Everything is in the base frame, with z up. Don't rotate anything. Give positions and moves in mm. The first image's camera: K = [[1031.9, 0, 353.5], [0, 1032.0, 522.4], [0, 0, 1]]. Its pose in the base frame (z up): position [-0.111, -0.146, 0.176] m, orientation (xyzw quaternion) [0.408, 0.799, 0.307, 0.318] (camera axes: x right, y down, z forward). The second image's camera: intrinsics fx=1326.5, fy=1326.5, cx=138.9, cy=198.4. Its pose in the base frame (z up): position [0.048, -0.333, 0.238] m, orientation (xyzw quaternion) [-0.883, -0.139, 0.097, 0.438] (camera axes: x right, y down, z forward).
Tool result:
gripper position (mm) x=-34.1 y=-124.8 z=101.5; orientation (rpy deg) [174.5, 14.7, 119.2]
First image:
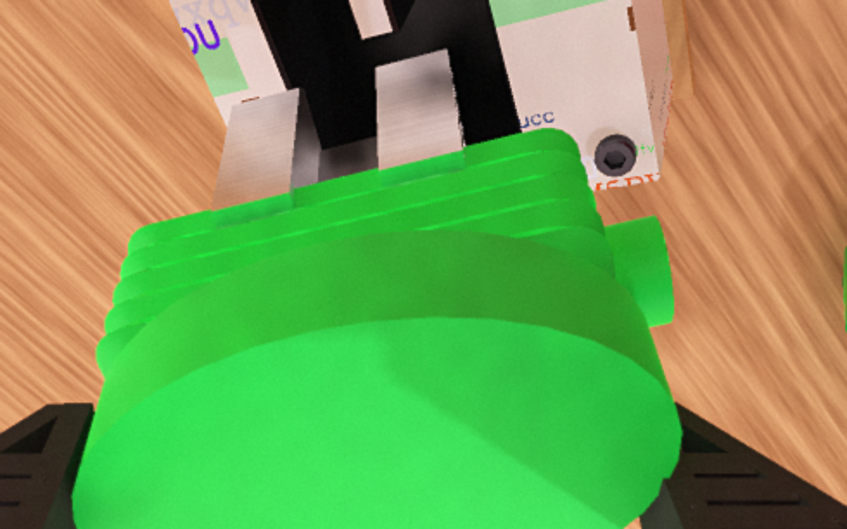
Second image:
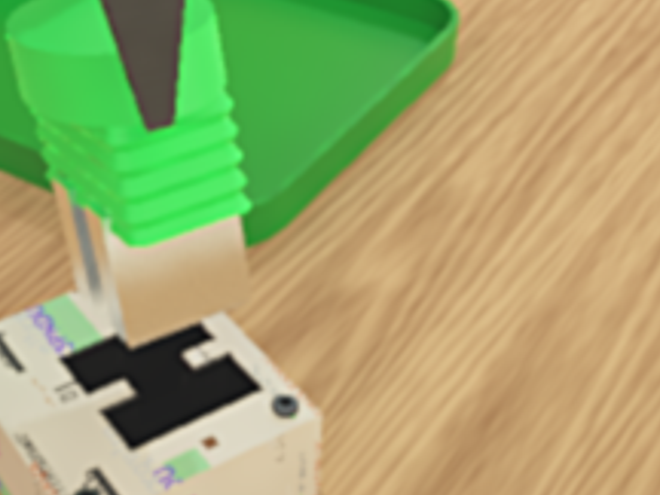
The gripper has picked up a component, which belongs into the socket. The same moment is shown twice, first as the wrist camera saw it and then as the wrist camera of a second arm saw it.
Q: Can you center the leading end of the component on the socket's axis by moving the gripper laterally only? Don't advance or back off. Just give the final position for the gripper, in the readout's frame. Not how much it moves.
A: x=-35.6 y=-126.5 z=101.5
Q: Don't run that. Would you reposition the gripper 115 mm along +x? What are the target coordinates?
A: x=80.9 y=-124.8 z=101.5
